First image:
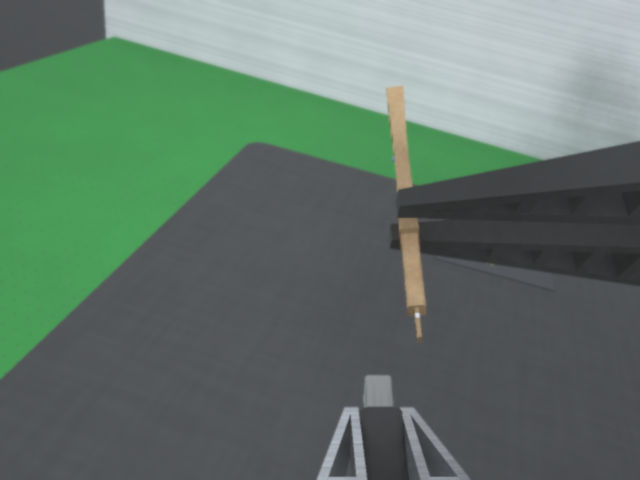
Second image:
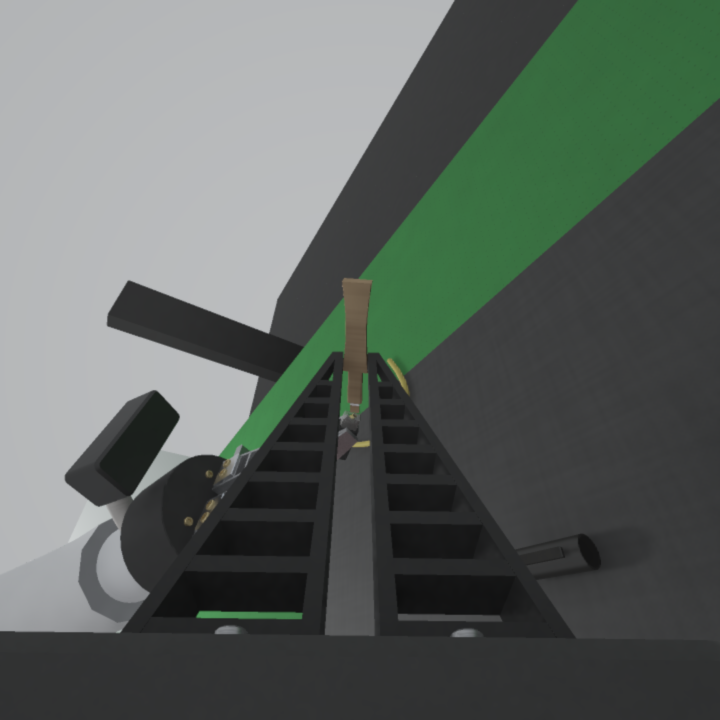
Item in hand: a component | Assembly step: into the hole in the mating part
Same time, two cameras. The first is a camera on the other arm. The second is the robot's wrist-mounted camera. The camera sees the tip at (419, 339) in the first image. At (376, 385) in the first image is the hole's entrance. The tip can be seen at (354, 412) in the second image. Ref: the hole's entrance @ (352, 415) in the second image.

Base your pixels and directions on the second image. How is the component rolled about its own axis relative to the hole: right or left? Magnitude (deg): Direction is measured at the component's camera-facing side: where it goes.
Left, 9 deg

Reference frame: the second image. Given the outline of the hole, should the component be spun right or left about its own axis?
Right

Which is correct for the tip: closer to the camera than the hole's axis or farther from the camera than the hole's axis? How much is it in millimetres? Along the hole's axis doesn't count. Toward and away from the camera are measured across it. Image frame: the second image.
Closer, 9.7 mm

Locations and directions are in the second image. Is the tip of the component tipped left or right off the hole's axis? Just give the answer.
Right

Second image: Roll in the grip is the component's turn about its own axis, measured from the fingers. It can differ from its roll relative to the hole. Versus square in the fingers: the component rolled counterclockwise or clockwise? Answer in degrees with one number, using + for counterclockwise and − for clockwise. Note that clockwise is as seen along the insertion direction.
-9

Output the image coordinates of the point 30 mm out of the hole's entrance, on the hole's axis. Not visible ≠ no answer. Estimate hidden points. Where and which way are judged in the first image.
(369, 273)

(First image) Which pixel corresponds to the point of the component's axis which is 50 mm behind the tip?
(400, 146)

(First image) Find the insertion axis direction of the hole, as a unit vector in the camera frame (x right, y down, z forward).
[0.00, 0.72, -0.69]

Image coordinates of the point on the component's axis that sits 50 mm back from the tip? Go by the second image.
(356, 315)

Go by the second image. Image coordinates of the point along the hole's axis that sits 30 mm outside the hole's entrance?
(372, 368)

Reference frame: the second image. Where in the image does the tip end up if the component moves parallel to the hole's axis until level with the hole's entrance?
(348, 426)

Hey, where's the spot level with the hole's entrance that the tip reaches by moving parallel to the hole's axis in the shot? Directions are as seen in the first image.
(425, 380)
